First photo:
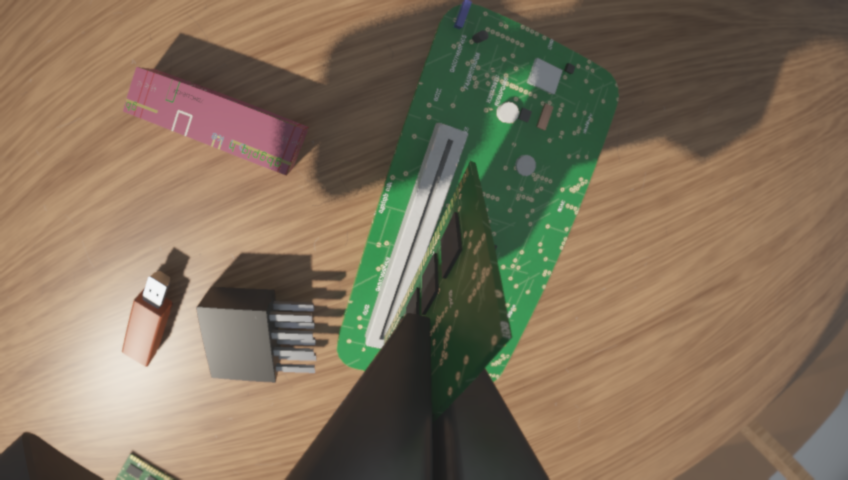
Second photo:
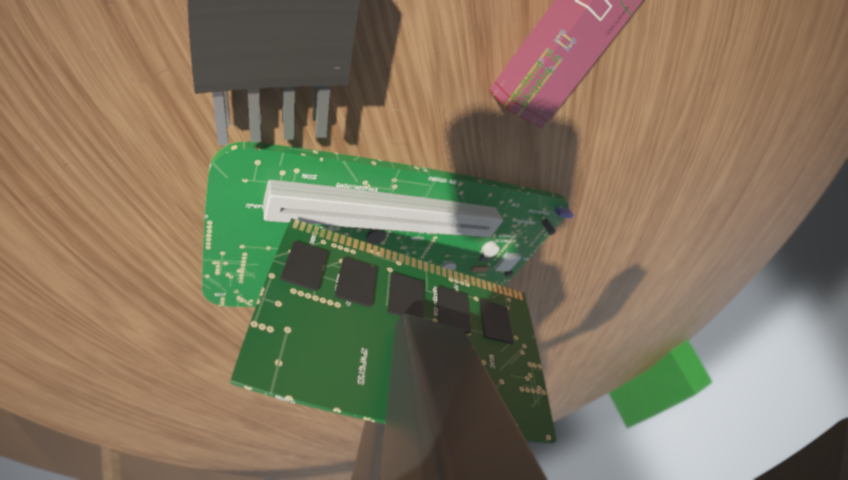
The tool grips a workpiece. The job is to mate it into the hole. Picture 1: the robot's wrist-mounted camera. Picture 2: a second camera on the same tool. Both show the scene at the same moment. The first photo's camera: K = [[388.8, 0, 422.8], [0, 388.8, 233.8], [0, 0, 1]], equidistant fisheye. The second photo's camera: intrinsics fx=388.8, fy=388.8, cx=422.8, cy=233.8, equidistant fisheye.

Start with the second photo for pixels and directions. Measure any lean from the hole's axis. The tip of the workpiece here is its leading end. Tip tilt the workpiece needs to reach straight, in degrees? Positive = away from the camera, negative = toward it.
-16°

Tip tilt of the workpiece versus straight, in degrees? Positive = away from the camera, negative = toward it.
+16°

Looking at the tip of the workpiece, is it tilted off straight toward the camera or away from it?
Away

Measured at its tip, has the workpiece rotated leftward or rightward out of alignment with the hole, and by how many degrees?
Rightward, 16°
